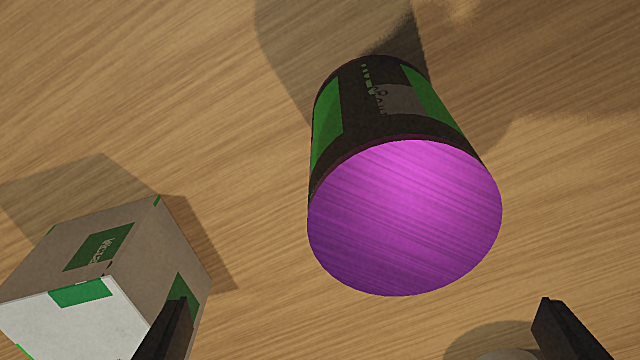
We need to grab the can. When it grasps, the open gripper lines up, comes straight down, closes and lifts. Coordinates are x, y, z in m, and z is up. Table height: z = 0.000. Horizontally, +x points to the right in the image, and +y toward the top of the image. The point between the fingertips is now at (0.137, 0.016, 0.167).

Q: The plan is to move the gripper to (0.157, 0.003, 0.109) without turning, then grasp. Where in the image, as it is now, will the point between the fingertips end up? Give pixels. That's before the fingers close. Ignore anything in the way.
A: (401, 217)

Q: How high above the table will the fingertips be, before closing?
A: 0.109 m

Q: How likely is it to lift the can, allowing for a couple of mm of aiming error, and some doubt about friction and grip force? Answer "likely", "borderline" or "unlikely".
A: borderline
